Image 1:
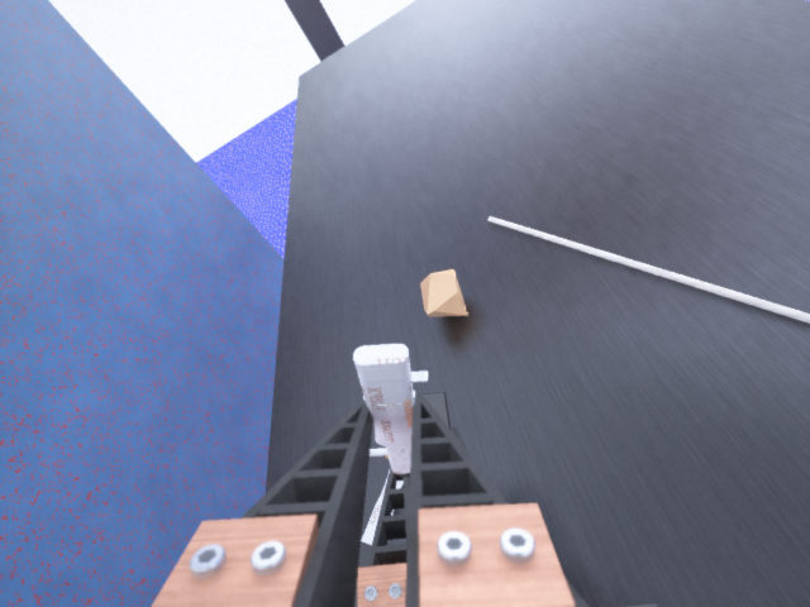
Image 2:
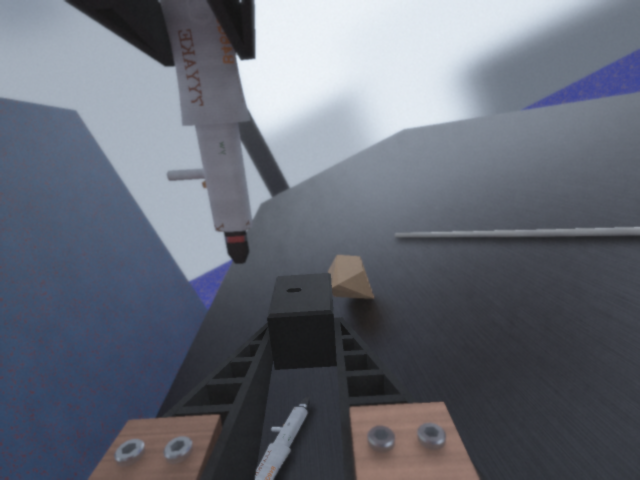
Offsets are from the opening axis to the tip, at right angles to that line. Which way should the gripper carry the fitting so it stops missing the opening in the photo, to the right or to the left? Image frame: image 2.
It should carry it to the right.
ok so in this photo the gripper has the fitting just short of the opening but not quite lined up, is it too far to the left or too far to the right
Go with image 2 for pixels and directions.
too far to the left
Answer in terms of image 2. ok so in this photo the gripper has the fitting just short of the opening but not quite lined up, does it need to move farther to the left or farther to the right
farther to the right
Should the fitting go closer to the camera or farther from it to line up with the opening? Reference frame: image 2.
Farther
